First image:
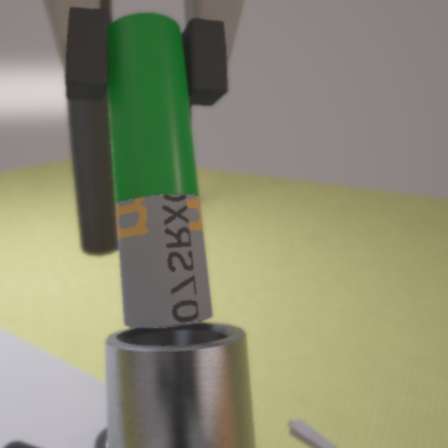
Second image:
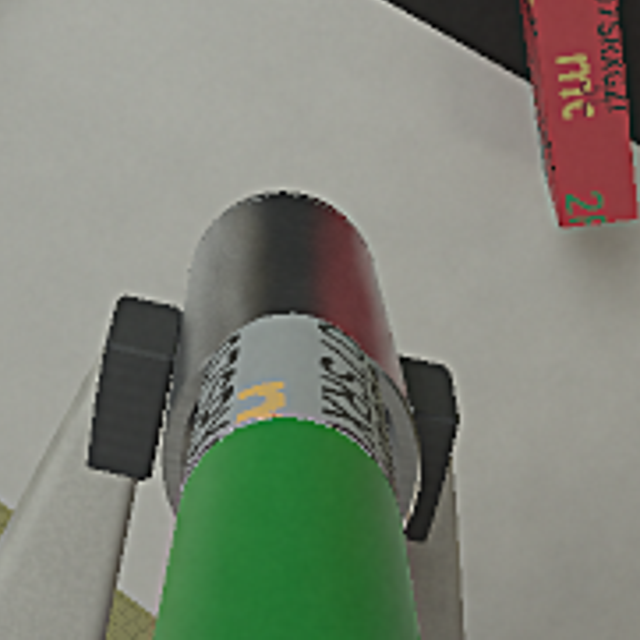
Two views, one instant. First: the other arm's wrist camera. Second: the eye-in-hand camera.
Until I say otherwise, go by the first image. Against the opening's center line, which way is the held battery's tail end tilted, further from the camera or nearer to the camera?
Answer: Further
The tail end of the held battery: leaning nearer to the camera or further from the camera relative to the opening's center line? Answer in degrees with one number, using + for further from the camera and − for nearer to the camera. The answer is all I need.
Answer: 2
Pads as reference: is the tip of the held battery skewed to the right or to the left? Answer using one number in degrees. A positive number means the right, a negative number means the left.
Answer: 3
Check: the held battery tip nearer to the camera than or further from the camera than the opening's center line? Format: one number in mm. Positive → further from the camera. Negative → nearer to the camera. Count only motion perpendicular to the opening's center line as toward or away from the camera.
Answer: 6.1
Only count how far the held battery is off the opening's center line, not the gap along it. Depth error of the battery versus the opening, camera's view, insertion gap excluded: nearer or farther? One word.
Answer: farther
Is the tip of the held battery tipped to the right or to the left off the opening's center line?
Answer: Right
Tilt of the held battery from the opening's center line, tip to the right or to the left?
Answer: Right
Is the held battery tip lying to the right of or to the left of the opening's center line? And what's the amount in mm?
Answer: 1.2 mm left
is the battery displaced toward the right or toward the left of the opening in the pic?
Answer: toward the left
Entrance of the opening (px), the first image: (175, 332)
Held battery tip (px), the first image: (168, 321)
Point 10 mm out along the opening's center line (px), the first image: (172, 278)
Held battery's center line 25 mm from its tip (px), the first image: (157, 200)
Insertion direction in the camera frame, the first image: [0.05, 0.98, -0.18]
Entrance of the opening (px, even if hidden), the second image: (290, 461)
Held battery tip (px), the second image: (291, 405)
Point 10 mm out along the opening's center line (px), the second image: (293, 516)
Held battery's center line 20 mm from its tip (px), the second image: (289, 505)
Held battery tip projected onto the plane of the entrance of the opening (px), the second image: (291, 399)
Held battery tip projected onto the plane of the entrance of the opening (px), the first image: (169, 327)
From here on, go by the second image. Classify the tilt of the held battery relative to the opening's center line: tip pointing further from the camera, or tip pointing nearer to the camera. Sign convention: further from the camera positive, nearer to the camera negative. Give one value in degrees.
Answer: 3
